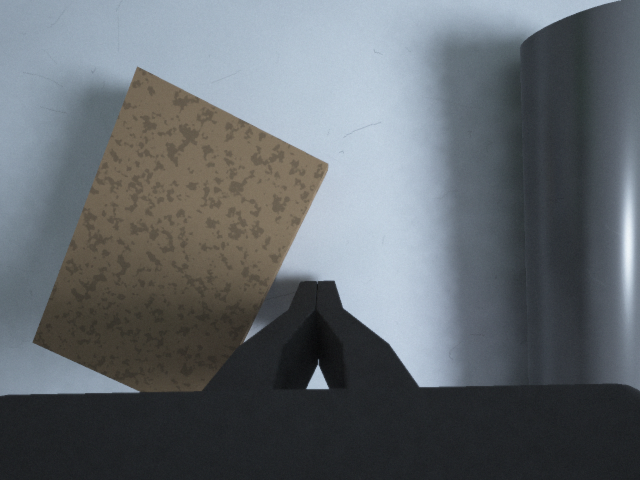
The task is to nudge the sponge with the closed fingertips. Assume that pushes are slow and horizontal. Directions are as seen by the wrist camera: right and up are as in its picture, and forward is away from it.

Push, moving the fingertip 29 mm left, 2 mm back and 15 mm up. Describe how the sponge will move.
It slides along with almost no turn.

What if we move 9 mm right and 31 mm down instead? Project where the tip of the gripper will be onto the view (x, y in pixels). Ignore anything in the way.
(342, 385)

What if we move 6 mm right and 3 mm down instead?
(335, 314)
